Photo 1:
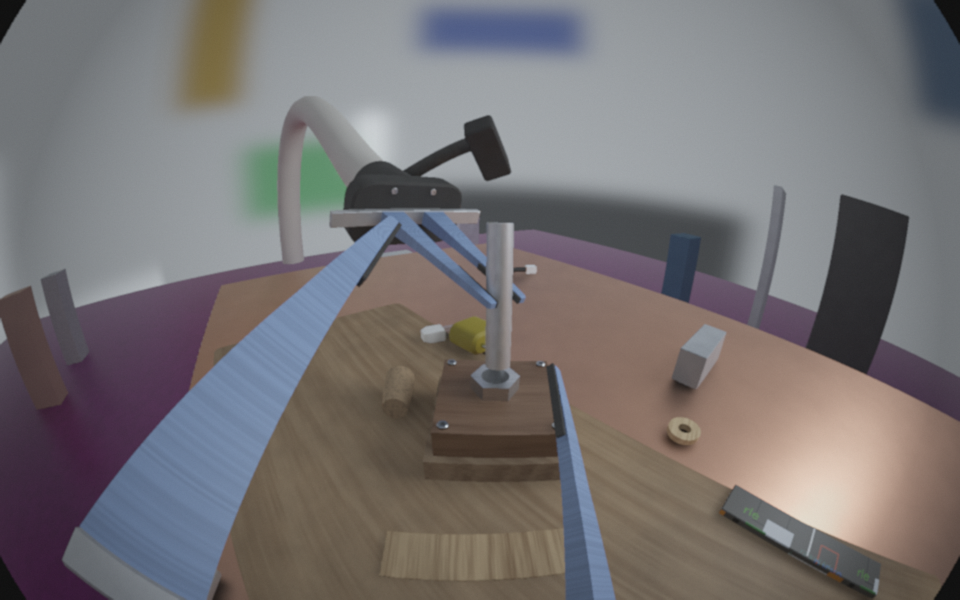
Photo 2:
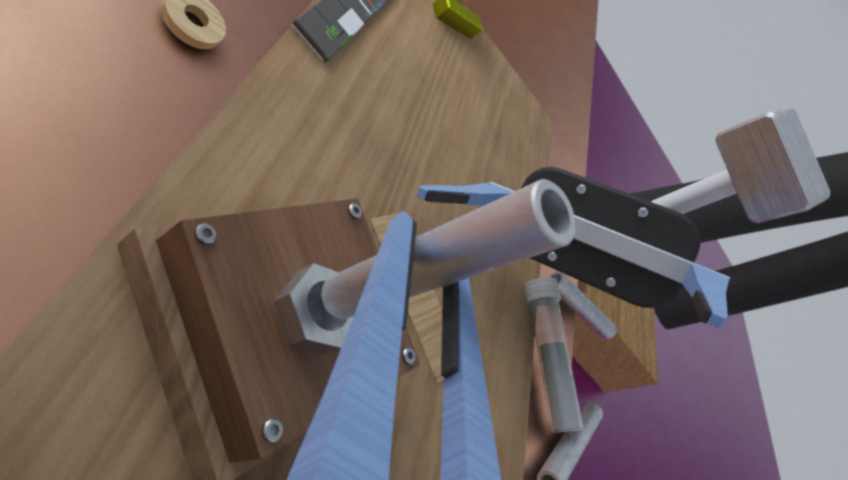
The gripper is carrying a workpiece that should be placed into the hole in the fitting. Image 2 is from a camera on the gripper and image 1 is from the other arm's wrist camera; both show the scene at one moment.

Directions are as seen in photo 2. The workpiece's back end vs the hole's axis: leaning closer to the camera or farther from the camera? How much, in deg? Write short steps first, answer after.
If it were straight, the workpiece would be seen about 42° from end-on
It's seen about 35° from end-on
Its back end leans 42 - 35 = 7° closer to the camera, so its tip points farther from the camera
Final answer: Closer, 7 deg
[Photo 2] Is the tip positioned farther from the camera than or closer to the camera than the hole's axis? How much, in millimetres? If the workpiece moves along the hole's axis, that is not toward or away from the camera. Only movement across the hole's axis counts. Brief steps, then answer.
Photo 2: tip at (341, 296), hole at (328, 305)
Photo 1: tip at (497, 365), hole at (495, 375)
Let g be the gap along the axis, d the offset away from photo 2's camera, and s the offset downward in photo 2
s ≈ -1.1 mm
In photo 2 it looks 4.8 mm out along the axis: 0.65 g + 0.76 d = 4.8
In photo 1 it looks 6.4 mm out along the axis: 0.84 g - 0.55 d - 0.06 s = 6.4
Solving: g = 7.5 mm, d = -0.1 mm
Final answer: Closer, 0.1 mm
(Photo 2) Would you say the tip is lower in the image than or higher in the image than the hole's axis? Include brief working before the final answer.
Tip at (341, 296), hole at (328, 305)
Gap along the axis ≈ 7.5 mm
Pushed straight in, it lands at (327, 302)
Its miss has a component of 3.3 px up in the image
Scale that way ≈ 3.05 px/mm
Offset = 3.3 / 3.05 = 1.1 mm
Final answer: Higher
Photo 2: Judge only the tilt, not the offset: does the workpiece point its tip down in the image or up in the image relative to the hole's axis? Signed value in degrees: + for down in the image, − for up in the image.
-1
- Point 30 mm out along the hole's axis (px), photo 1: (497, 331)
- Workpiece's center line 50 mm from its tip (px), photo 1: (499, 281)
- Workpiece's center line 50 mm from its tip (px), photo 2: (449, 253)
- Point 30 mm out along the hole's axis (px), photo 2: (391, 279)
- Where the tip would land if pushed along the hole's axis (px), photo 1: (497, 375)
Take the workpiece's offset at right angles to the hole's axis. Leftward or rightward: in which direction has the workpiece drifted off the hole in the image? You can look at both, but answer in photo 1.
Rightward
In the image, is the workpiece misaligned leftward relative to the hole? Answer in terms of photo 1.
No
